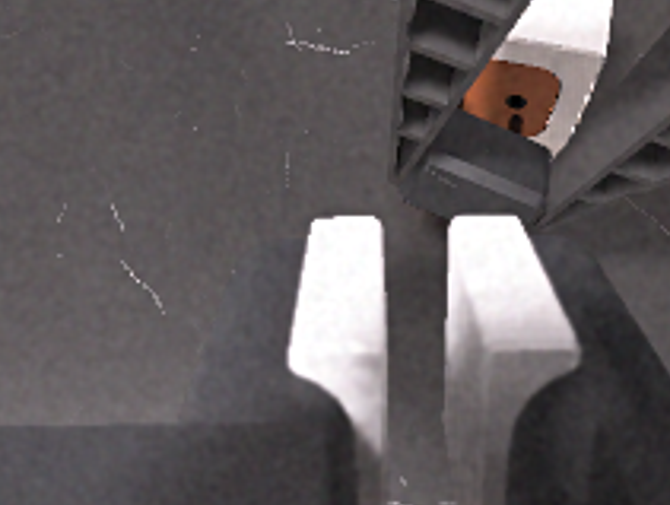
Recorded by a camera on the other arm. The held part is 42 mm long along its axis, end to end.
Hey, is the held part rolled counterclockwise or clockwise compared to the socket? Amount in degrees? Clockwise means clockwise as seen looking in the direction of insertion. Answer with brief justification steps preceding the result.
Across its tip, its midline runs from (452, 91) to (522, 122)
Matched to the socket, that would run from (449, 99) to (526, 114)
So it's rolled about 15° clockwise
Answer: clockwise, 15 degrees

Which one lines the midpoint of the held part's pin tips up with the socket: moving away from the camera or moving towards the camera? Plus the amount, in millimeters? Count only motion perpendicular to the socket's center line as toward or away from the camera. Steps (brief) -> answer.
Tip at (487, 107), socket at (484, 96)
Gap along the axis ≈ 2.9 mm
Pushed straight in, it lands at (489, 99)
Its miss has a component of 2.0 px away from the camera
Scale that way ≈ 2.18 px/mm
Offset = 2.0 / 2.18 = 0.9 mm
Answer: towards, 0.9 mm

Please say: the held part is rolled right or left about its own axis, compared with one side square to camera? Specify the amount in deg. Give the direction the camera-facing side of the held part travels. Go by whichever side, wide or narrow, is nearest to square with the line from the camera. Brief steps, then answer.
Across its tip, its midline runs from (452, 91) to (522, 122)
Square to the camera, that would run from (448, 101) to (526, 113)
So it's rolled about 18° right
Answer: right, 18 degrees

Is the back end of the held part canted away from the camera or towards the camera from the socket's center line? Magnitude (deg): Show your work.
Tip at (487, 107)
30 mm back along its center line: (475, 174)
If it were straight, that would be at (471, 193)
The difference has a component of 15.9 px towards the camera
At about 1.96 px/mm, that's 15.9 / 1.96 = 8.1 mm
Its back end leans asin(8.1 / 30) = 16° that way, so its tip points away from the camera
Answer: towards, 16 degrees

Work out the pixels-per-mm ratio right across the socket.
3.4

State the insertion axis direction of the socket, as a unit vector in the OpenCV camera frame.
[0.20, -0.91, 0.36]
